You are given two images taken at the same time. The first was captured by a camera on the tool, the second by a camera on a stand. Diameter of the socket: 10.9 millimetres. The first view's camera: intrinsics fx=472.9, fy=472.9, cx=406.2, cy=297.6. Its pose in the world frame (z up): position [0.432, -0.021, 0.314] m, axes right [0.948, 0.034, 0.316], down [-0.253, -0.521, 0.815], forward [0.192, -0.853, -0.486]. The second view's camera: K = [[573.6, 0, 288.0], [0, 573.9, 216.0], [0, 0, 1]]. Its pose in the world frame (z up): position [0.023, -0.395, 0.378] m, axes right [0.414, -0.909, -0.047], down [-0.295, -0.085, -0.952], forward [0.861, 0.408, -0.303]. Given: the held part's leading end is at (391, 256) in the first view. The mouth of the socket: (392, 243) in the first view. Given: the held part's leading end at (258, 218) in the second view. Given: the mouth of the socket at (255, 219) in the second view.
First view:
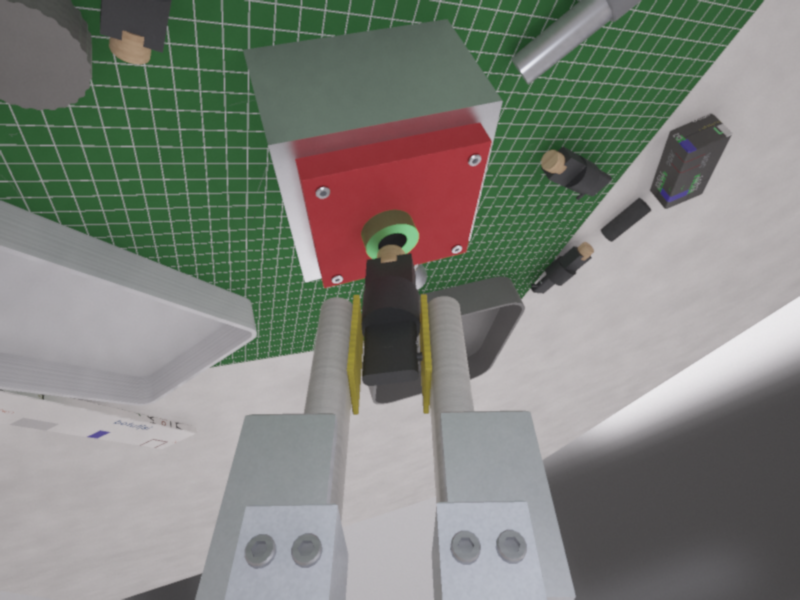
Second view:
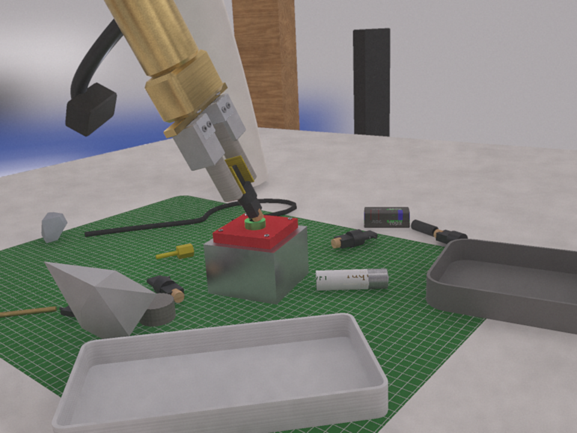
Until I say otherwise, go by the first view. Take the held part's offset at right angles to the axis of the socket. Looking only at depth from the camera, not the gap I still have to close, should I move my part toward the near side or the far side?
Toward the near side.

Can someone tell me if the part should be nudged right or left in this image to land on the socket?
It should be nudged right.

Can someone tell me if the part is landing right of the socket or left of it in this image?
It's landing left of it.

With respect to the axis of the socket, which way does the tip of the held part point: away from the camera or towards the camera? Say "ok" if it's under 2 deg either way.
away

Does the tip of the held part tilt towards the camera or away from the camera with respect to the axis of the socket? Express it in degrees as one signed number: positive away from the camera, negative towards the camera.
20

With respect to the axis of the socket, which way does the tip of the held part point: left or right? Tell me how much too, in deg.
right, 13 deg

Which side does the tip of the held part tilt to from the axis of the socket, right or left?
right
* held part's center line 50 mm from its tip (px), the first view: (390, 367)
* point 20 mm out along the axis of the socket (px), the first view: (411, 289)
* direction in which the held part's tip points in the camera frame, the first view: [-0.02, -0.68, 0.73]
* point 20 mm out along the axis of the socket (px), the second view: (253, 199)
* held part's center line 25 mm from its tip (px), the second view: (246, 196)
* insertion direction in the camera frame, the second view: [0.05, 0.95, 0.30]
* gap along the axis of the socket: 2 mm
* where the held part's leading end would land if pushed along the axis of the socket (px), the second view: (258, 220)
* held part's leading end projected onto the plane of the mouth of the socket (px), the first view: (389, 251)

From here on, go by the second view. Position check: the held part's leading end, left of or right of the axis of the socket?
right

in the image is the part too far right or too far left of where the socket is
too far right

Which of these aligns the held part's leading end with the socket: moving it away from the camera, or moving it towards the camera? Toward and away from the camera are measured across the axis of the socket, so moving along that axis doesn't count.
away
